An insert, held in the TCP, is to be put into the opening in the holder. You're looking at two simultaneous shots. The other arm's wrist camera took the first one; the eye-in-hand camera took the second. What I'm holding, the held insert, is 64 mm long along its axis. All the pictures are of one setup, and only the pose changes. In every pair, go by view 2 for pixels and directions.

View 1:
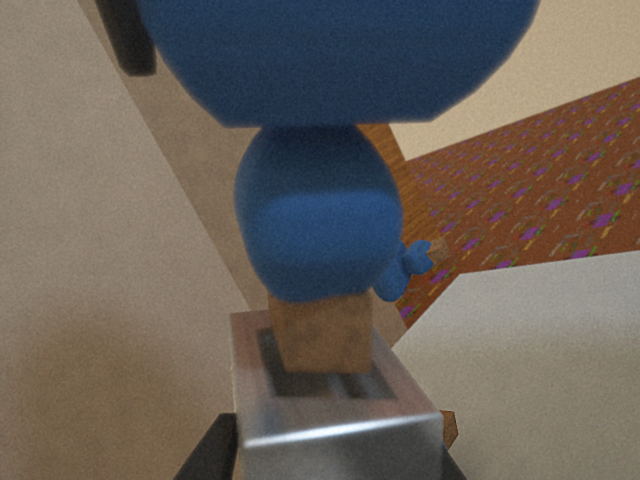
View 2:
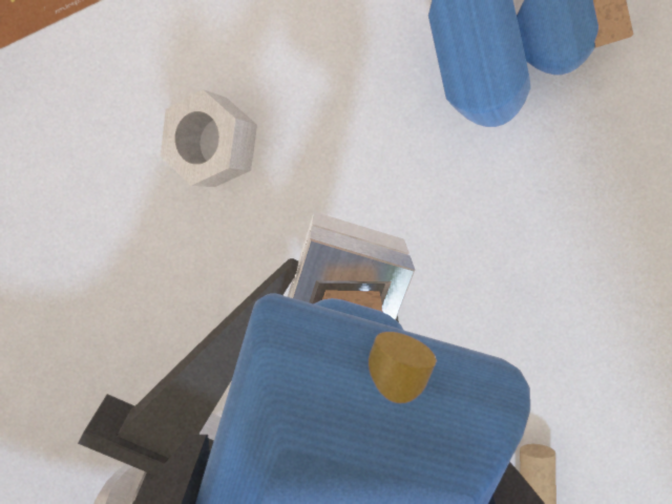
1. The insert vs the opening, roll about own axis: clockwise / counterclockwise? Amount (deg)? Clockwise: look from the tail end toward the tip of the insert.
0.0 deg
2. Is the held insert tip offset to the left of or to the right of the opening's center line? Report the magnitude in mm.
0 mm
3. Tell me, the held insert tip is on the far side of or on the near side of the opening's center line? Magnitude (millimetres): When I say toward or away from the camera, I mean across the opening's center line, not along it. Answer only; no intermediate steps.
near side, 1 mm
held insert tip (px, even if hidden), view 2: (337, 329)
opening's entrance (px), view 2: (336, 330)
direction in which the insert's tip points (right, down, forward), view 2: [0.00, -0.34, 0.94]

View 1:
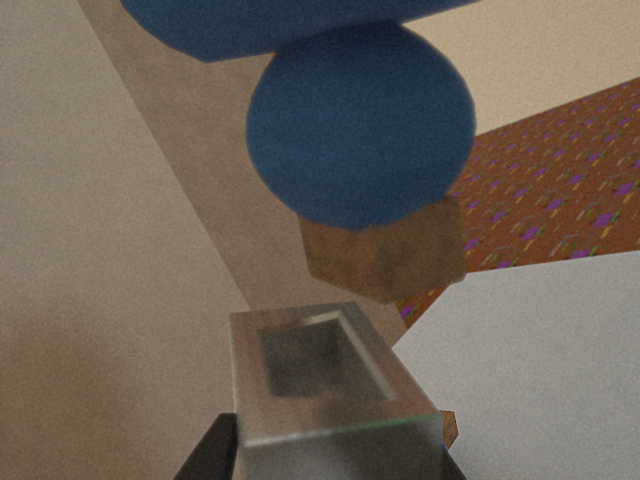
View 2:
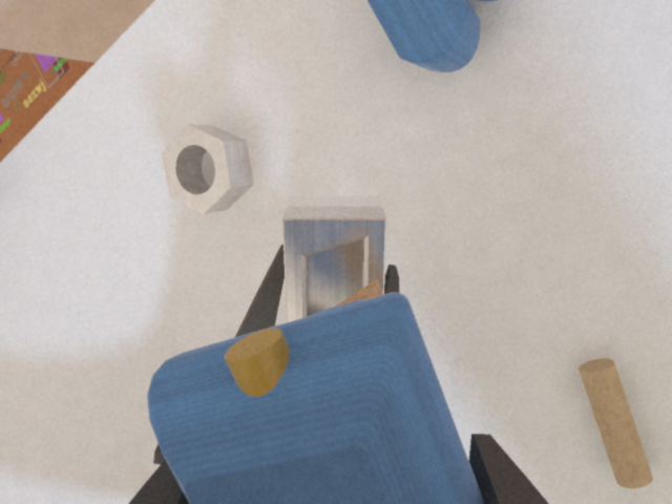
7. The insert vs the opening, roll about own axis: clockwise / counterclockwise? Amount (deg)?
counterclockwise, 21.2 deg
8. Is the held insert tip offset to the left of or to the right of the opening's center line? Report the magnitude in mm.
right, 9 mm
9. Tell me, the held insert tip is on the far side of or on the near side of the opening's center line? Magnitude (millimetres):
far side, 4 mm
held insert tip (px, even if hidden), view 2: (372, 331)
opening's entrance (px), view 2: (334, 295)
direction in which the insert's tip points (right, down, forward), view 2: [0.17, -0.33, 0.93]

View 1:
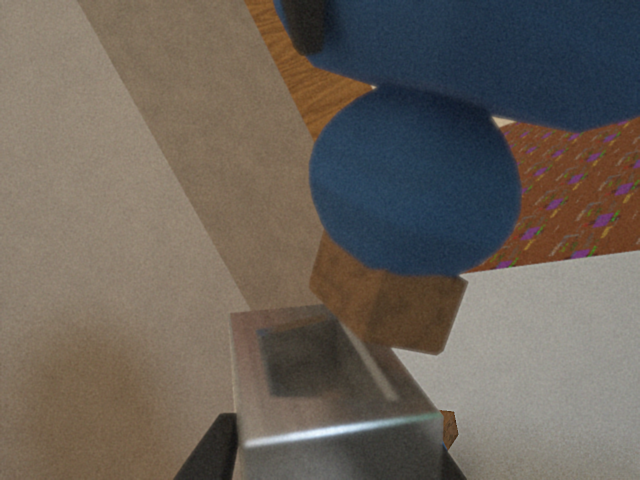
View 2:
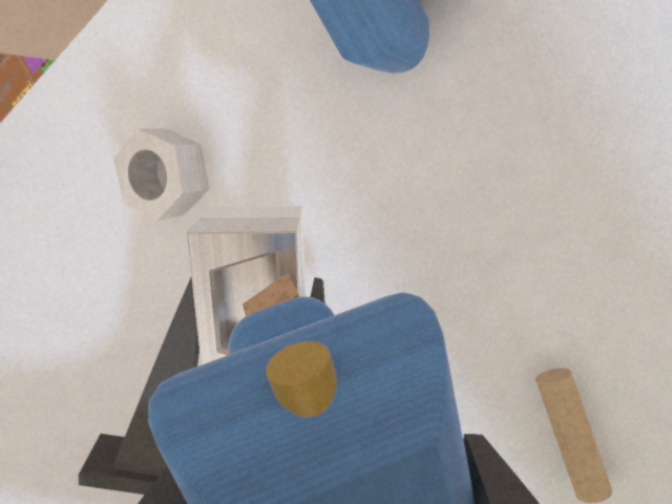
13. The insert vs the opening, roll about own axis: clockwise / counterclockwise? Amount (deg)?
counterclockwise, 13.8 deg
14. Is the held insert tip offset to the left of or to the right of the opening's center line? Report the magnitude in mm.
right, 8 mm
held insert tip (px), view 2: (277, 325)
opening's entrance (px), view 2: (247, 312)
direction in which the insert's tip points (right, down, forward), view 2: [-0.28, -0.37, 0.89]

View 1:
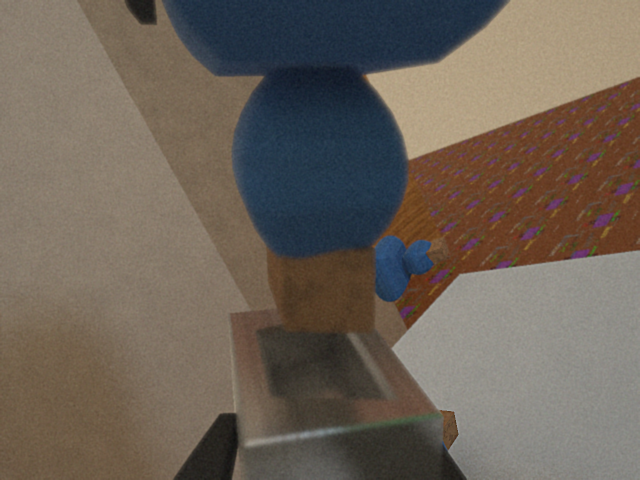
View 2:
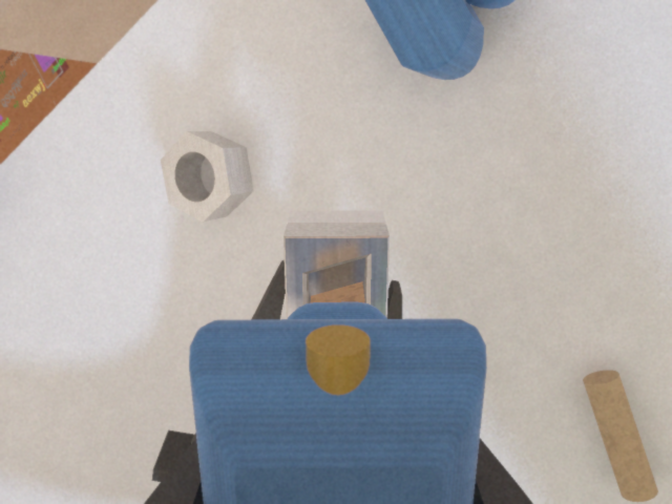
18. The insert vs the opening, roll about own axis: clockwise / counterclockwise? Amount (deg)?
0.0 deg
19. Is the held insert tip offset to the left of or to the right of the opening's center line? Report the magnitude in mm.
0 mm
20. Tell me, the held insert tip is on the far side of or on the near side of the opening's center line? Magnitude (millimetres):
0 mm
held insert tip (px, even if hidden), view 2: (336, 329)
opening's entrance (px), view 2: (336, 313)
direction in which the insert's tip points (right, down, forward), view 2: [0.00, -0.34, 0.94]

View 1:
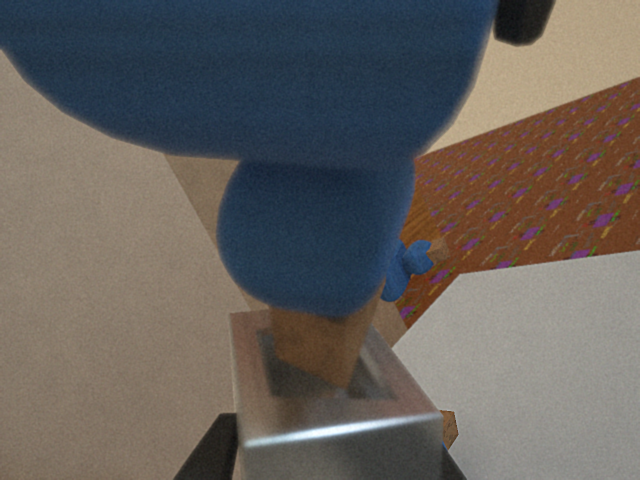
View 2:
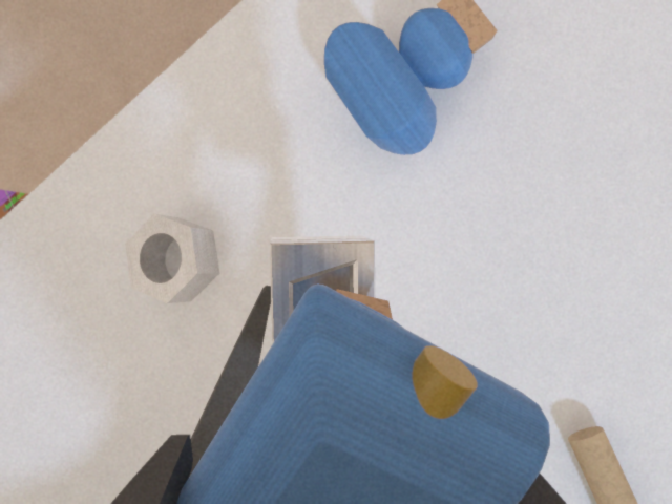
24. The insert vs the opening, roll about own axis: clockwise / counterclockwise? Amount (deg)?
clockwise, 30.8 deg
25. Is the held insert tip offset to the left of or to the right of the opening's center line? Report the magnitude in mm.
right, 3 mm
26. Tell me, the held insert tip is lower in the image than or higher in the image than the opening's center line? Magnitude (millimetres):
0 mm
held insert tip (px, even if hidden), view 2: (338, 329)
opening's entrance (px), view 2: (324, 325)
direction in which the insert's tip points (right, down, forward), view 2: [0.00, -0.34, 0.94]
